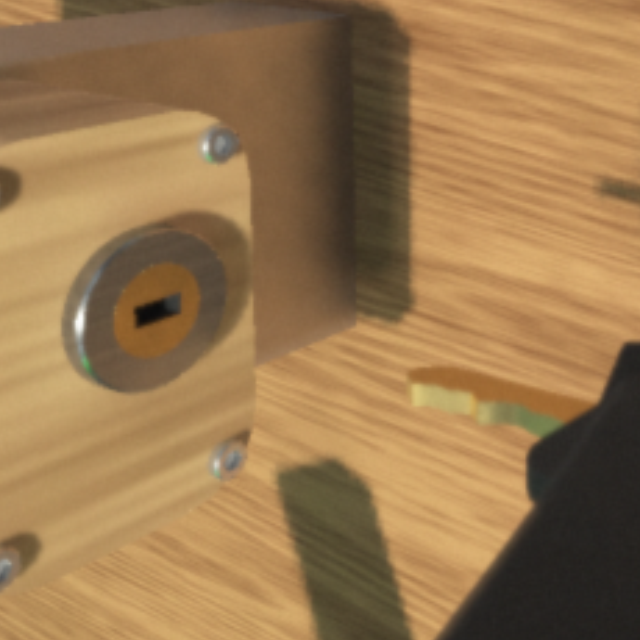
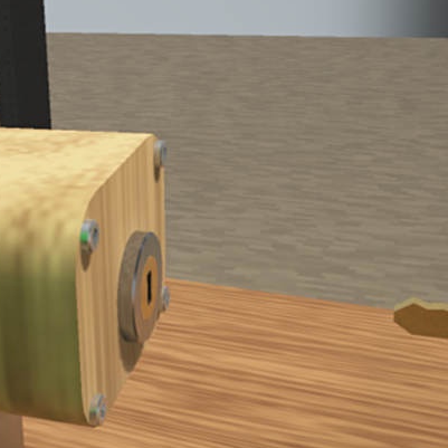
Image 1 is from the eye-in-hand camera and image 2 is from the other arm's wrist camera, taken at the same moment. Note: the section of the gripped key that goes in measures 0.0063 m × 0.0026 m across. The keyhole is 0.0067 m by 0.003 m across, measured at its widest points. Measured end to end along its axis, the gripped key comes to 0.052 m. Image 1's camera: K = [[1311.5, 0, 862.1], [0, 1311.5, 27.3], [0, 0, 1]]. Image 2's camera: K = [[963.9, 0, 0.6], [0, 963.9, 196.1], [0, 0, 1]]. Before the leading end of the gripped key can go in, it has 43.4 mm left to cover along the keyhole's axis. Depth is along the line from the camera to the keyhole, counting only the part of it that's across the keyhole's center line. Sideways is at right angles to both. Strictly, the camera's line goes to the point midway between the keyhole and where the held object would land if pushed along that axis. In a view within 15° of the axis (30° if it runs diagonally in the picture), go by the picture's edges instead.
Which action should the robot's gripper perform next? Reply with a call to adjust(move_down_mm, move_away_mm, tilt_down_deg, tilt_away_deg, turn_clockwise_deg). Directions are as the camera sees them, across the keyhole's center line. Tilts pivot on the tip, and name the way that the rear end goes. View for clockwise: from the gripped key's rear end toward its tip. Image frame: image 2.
adjust(0.0, 0.1, 0, 0, 0)
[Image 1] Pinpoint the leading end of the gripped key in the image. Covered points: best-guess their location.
(412, 380)
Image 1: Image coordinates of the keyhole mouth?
(157, 310)
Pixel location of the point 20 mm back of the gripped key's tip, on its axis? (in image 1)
(551, 417)
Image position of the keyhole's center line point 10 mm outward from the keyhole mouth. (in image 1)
(211, 325)
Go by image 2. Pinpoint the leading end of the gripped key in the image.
(394, 313)
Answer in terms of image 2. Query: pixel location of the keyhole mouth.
(149, 287)
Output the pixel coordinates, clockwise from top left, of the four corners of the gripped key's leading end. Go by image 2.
(394, 305), (394, 314), (393, 321), (394, 311)
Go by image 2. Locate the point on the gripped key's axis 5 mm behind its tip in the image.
(425, 316)
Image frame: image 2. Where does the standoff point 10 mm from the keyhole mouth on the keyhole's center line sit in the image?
(201, 293)
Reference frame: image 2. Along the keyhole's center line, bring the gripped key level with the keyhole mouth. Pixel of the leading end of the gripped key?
(149, 287)
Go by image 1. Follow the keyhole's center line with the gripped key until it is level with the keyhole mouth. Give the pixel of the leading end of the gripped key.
(157, 311)
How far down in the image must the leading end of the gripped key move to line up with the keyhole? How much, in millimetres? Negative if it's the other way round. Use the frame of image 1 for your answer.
-0.1
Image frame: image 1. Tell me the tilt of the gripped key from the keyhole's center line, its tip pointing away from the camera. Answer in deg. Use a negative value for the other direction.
0.0
